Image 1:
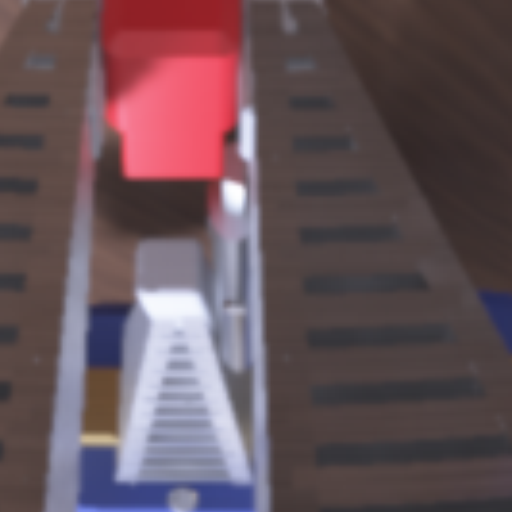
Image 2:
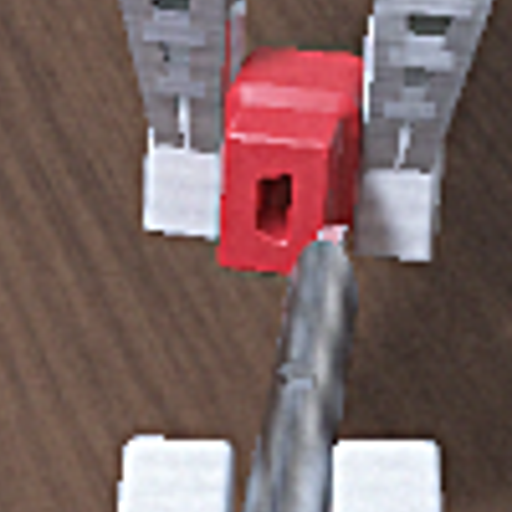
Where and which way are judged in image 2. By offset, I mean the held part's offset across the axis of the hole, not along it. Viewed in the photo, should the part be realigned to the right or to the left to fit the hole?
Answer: Left
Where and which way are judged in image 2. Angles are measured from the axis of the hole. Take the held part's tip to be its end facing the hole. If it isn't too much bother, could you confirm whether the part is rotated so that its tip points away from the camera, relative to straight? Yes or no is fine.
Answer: No
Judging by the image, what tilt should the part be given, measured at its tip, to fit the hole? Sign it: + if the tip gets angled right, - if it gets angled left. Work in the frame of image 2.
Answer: 4°
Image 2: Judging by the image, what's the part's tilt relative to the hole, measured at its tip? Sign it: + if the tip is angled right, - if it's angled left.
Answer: -4°
